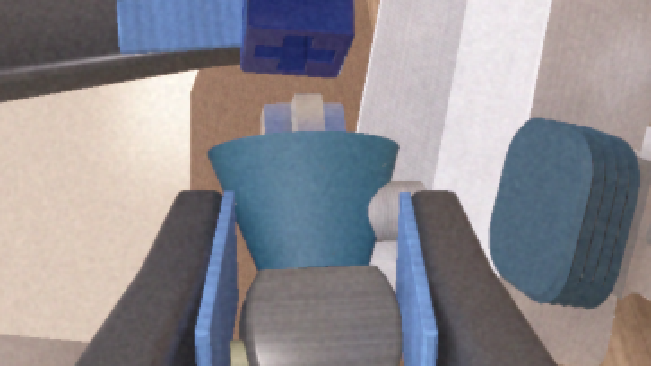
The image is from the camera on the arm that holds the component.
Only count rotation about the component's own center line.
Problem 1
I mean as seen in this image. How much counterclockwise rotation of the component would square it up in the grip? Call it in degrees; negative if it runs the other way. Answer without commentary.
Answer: +10

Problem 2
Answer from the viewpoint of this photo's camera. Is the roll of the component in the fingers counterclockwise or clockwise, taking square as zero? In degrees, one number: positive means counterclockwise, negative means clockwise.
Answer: -10
